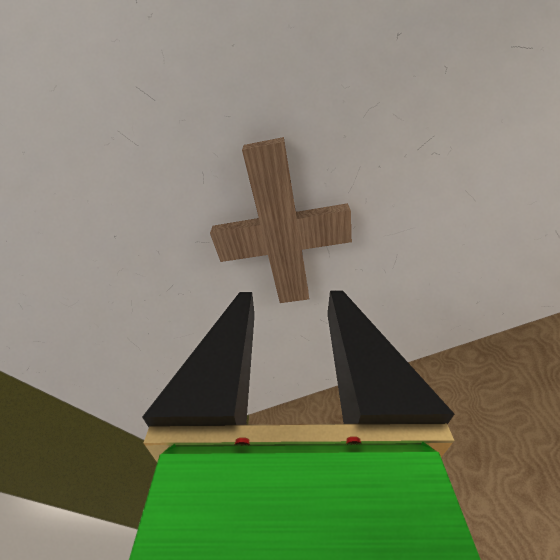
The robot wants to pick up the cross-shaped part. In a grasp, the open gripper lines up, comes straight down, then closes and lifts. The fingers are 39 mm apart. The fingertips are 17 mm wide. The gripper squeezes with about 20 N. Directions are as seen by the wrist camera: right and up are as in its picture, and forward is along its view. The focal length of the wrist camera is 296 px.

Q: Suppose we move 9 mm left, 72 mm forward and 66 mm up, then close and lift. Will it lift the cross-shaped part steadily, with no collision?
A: No.

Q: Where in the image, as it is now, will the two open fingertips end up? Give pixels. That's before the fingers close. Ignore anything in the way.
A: [249, 209] and [300, 208]

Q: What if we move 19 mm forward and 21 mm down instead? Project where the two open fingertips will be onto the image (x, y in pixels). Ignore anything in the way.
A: [256, 337] and [323, 336]

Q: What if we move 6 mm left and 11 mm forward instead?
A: [245, 301] and [315, 300]

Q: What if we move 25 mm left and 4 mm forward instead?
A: [206, 302] and [279, 301]

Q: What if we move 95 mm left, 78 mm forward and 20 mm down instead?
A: [141, 321] and [190, 320]
